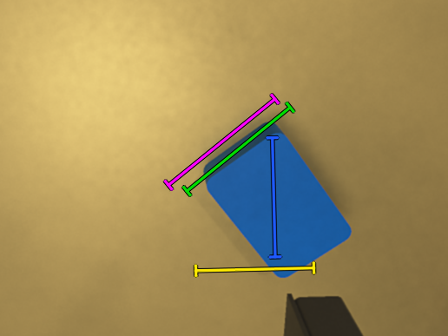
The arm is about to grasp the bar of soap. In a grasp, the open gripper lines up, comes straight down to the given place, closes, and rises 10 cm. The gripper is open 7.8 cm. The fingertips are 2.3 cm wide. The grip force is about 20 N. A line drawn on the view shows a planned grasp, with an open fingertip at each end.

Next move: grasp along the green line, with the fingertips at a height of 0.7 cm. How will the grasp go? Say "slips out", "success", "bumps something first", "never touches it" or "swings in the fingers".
success
